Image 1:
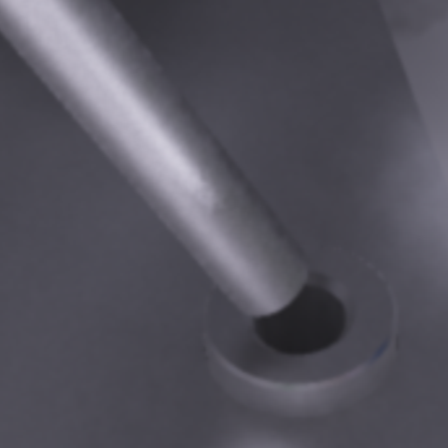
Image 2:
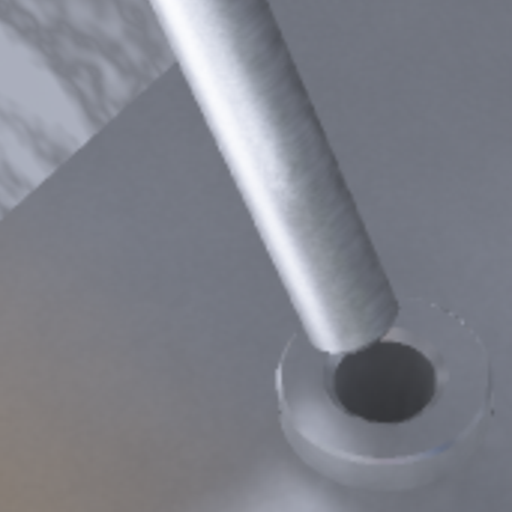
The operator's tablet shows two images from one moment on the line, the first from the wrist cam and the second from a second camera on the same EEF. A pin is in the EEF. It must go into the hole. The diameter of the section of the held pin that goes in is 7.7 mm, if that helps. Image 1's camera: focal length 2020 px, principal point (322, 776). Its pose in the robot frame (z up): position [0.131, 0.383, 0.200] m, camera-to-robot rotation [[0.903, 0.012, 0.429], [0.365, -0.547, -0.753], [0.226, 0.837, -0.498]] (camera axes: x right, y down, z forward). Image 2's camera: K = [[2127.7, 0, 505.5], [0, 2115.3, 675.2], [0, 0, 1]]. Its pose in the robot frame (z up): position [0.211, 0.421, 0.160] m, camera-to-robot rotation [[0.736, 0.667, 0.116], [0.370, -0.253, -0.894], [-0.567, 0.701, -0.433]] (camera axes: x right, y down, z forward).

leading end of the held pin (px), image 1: (274, 284)
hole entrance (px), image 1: (299, 312)
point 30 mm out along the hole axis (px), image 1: (280, 43)
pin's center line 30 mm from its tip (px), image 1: (91, 60)
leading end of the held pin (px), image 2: (358, 330)
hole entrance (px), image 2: (385, 374)
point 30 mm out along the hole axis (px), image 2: (378, 109)
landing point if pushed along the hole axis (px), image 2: (359, 367)
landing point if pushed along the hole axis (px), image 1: (277, 322)
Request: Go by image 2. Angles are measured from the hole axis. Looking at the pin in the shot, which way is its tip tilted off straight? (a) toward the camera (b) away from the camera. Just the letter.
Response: a
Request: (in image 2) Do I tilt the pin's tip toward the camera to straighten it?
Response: No.
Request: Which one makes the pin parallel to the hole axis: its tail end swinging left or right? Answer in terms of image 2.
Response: right
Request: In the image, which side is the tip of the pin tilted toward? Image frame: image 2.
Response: Right
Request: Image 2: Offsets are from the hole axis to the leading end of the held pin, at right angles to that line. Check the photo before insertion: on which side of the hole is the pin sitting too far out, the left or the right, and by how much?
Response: The left, 2.1 mm
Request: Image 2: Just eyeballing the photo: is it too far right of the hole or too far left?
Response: It's too far left.
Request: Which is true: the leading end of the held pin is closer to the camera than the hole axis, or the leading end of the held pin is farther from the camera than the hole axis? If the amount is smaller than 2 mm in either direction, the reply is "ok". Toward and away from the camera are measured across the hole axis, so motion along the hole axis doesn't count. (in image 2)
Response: ok
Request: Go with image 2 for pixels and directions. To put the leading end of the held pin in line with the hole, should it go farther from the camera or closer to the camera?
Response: closer
